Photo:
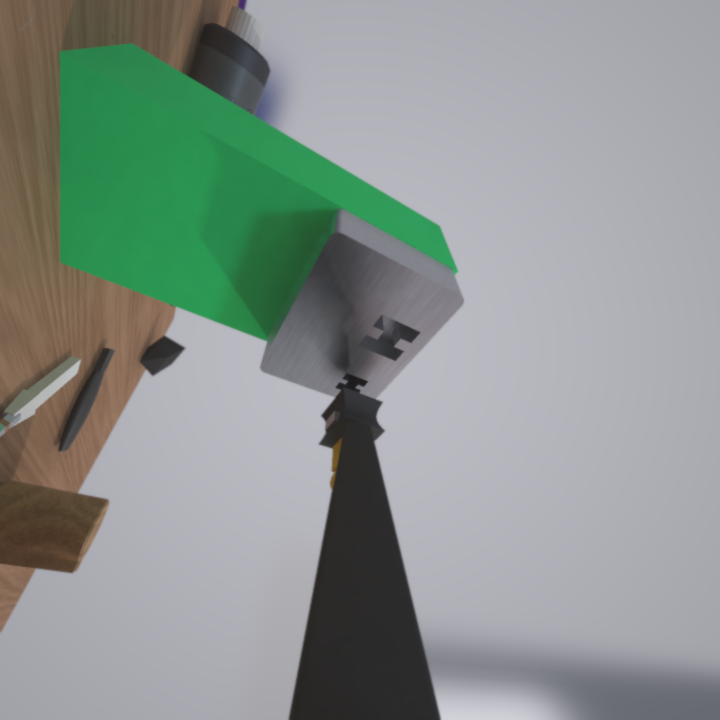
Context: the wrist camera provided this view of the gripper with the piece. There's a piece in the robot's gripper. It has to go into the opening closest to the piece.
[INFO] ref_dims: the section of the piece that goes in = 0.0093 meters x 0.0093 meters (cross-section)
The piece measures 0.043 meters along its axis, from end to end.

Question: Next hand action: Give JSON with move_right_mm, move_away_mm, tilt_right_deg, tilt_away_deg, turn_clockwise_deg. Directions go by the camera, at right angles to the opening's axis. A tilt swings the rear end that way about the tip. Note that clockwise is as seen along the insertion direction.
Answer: {"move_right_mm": 0.0, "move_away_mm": 0.0, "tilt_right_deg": 0, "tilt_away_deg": 0, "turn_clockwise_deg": 0}

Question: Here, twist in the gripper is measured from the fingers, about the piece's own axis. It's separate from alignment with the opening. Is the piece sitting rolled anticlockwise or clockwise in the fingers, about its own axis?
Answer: Clockwise

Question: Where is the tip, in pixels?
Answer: [351, 391]

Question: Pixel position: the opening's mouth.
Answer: [351, 384]

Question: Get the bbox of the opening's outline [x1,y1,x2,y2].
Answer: [336, 373, 366, 394]

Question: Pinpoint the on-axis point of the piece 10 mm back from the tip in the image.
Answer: [351, 410]

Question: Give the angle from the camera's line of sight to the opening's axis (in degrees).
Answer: 48 degrees

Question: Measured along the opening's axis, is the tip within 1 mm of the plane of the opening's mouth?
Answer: No

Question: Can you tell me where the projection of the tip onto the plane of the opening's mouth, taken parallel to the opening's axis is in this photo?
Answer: [351, 384]

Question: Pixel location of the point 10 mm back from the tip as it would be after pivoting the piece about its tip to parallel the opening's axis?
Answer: [351, 410]
